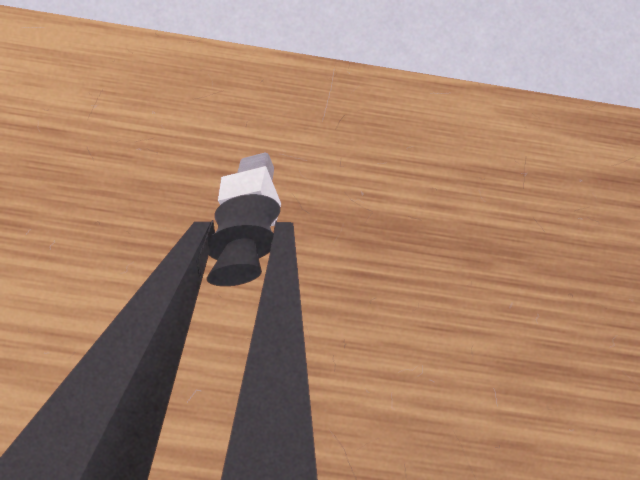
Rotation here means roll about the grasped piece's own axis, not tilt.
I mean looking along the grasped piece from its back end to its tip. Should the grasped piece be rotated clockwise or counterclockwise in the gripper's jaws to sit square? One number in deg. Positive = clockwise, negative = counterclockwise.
+16

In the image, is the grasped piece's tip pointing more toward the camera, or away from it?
away
